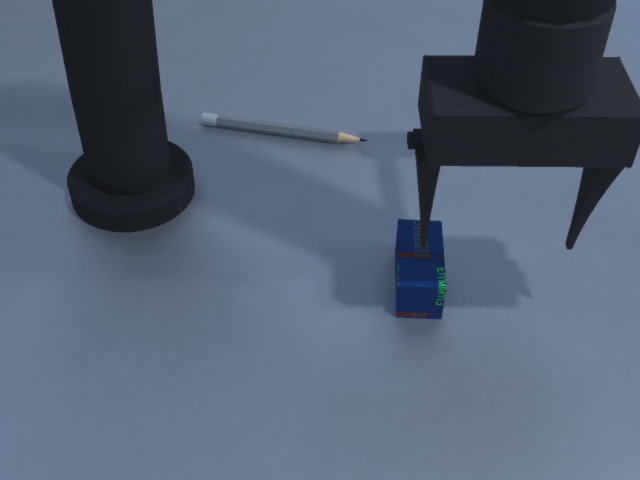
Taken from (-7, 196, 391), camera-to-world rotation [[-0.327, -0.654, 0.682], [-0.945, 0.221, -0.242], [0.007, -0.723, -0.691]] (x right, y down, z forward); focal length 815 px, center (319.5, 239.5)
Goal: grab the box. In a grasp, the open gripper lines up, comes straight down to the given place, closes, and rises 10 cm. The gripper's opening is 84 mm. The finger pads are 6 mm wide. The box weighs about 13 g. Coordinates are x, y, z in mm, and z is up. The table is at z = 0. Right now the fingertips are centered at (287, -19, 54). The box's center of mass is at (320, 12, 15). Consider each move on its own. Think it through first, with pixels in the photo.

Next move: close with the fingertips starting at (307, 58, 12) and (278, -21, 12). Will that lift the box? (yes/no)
Open fingertips: (359, 301) and (494, 303)
Their height above the table: 12 mm
Way in: clear.
The fingers overlap it by 17 mm from their tips.
Width at the pads: 28 mm
Once gripped, the pads press on it head-on.
Weight: about 13 g
Center of mass: (419, 268), 29 mm horizontally from the middle of where it's gripped
The pads can hold that.
Answer: yes

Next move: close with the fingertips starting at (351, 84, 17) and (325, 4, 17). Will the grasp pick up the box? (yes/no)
Open fingertips: (298, 258) and (427, 257)
Their height above the table: 17 mm
Way in: a finger hits the box at (428, 241).
Answer: no

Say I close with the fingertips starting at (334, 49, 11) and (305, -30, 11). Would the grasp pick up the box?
Open fingertips: (357, 269) and (486, 271)
Their height above the table: 11 mm
Way in: clear.
The fingers overlap it by 18 mm from their tips.
Width at the pads: 28 mm
Once gripped, the pads press on it head-on.
Weight: about 13 g
Center of mass: (419, 268), 1 mm horizontally from the middle of where it's gripped
The pads can hold that.
Answer: Yes.

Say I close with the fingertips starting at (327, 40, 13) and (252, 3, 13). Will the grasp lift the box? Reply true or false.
Open fingertips: (374, 271) and (480, 343)
Their height above the table: 13 mm
Way in: clear.
The fingers overlap it by 16 mm from their tips.
They meet a corner or a slope.
That's too steep for friction to hold.
Answer: false

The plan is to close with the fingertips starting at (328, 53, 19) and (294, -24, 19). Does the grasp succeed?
Open fingertips: (355, 268) and (488, 276)
Their height above the table: 19 mm
Way in: clear.
The fingers overlap it by 10 mm from their tips.
Width at the pads: 28 mm
Once gripped, the pads press on it head-on.
Weight: about 13 g
Center of mass: (419, 268), 8 mm horizontally from the middle of where it's gripped
The pads can hold that.
Answer: Yes

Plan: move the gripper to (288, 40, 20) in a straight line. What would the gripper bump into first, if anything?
Path of the gripper's tip: (495, 246) to (399, 307)
Height above the table: 54 mm to 20 mm
Nothing is in the way.
Answer: Nothing
